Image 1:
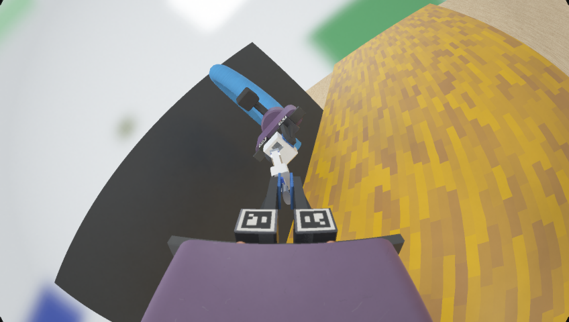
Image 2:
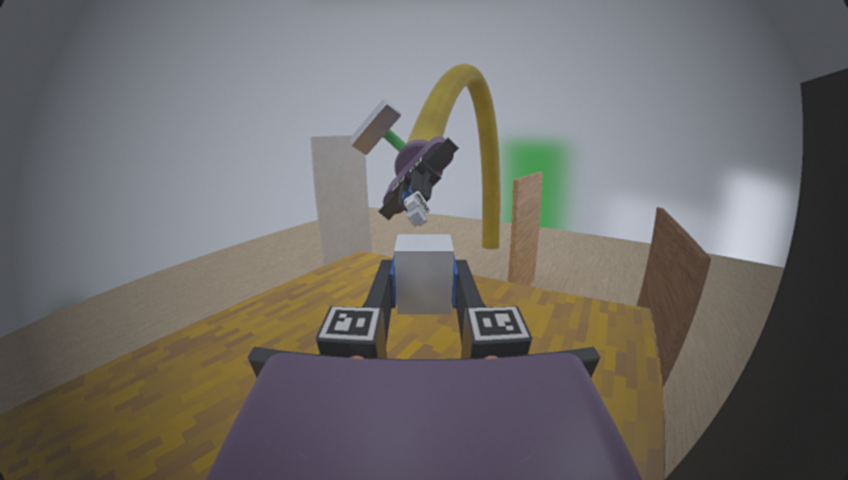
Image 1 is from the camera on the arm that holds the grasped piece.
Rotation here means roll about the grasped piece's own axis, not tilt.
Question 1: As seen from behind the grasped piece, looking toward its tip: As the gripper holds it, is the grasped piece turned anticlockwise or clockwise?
Anticlockwise
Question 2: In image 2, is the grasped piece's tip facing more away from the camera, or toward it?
Toward
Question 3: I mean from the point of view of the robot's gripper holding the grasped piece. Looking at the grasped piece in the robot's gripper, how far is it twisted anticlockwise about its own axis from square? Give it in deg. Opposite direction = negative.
13.3
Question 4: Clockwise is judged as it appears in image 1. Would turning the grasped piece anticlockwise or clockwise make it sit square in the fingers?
Clockwise
